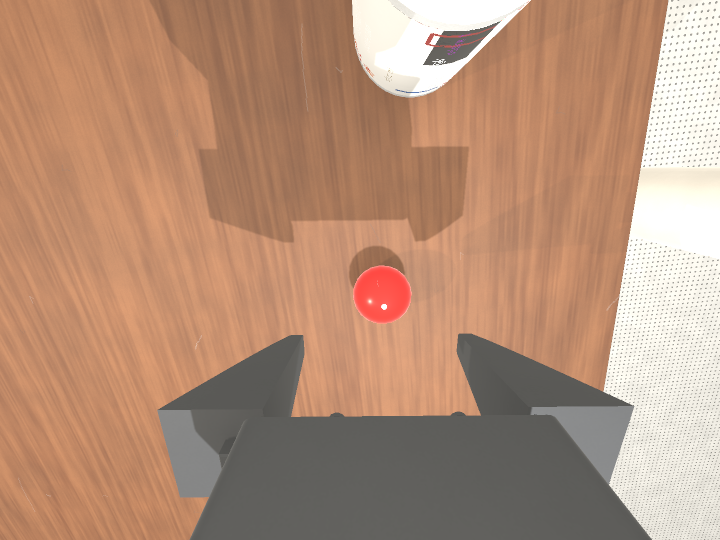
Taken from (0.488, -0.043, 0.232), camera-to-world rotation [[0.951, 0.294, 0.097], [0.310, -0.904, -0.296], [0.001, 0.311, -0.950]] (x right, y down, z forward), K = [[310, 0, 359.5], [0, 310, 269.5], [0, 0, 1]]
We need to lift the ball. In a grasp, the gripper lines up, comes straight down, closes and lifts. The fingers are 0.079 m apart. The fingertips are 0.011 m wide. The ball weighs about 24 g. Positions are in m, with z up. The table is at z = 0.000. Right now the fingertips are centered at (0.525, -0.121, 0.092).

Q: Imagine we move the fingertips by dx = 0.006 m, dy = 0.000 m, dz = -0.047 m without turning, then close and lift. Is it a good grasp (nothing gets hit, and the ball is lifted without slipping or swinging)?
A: No

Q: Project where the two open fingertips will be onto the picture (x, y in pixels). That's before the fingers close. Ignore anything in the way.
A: (324, 308) and (444, 306)

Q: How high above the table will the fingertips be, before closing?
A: 0.044 m
